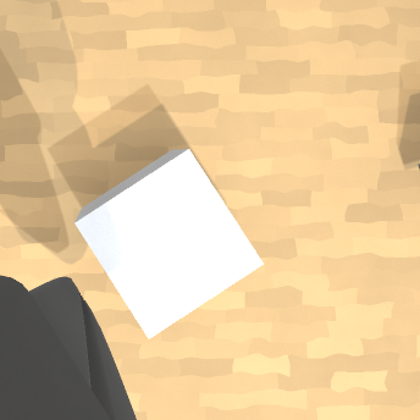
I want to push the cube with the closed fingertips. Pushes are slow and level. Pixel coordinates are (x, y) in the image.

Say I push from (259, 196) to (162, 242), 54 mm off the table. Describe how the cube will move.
It slides along with almost no turn.
